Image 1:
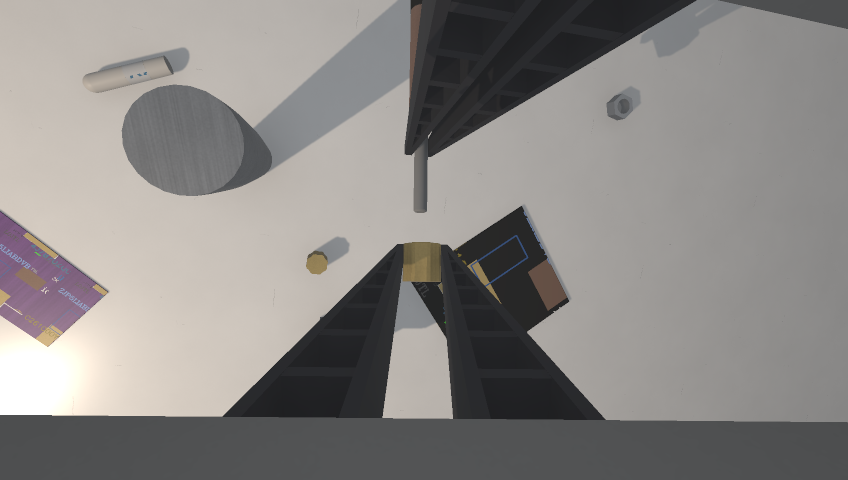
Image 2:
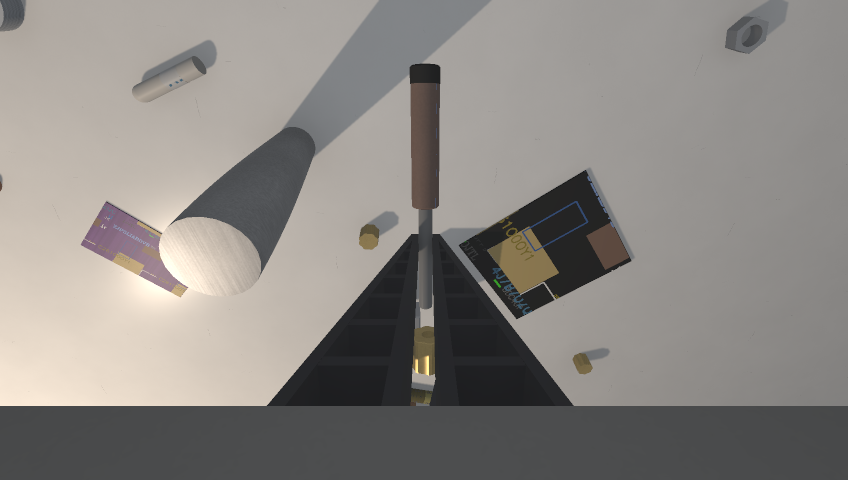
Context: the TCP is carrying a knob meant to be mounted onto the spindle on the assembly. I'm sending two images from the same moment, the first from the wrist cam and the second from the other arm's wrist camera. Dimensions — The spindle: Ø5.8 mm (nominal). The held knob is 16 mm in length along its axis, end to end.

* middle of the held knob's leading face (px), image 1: [422, 244]
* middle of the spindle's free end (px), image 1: [420, 212]
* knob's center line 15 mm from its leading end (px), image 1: [421, 280]
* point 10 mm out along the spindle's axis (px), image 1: [419, 235]
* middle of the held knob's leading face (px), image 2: [428, 334]
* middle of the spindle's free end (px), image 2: [425, 307]
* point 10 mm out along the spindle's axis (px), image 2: [425, 327]
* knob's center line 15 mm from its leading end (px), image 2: [428, 363]
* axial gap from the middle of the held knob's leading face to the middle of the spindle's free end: 13.6 mm
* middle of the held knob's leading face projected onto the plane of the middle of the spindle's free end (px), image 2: [428, 306]
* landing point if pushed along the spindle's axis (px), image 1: [422, 212]

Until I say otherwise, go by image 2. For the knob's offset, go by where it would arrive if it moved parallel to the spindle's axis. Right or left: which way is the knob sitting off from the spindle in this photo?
right
